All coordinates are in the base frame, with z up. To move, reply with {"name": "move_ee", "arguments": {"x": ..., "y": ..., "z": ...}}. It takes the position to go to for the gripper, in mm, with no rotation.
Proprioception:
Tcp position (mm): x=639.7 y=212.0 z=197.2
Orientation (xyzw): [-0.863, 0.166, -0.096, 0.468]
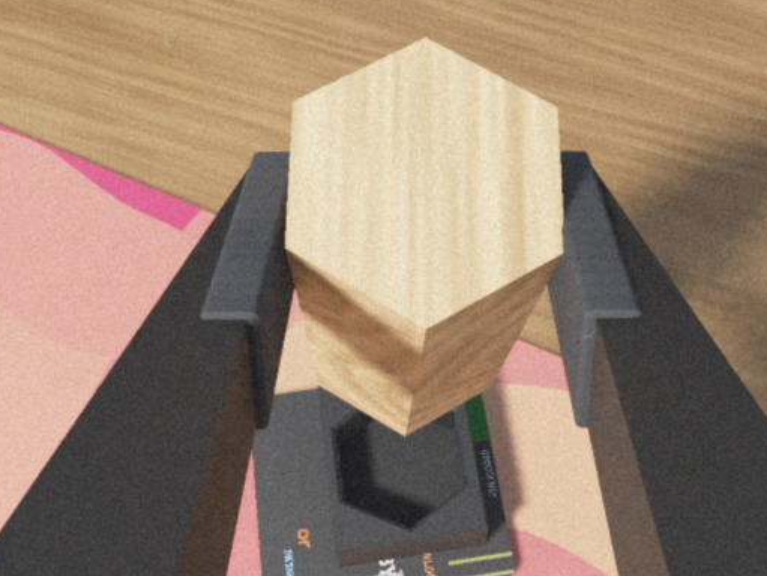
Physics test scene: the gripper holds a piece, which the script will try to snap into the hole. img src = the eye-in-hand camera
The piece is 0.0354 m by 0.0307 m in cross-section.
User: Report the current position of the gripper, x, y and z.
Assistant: x=639.7 y=212.0 z=197.2
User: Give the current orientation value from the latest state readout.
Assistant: [-0.863, 0.166, -0.096, 0.468]
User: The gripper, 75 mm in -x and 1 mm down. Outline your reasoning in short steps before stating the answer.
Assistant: Now at x=639.7 y=212.0 z=197.2
Move by x=-75.0 y=0.0 z=-1.0
x: 639.7 - 75.0 = 564.7
y: 212.0 + 0.0 = 212.0
z: 197.2 - 1.0 = 196.2
Final answer: {"name": "move_ee", "arguments": {"x": 564.7, "y": 212.0, "z": 196.2}}
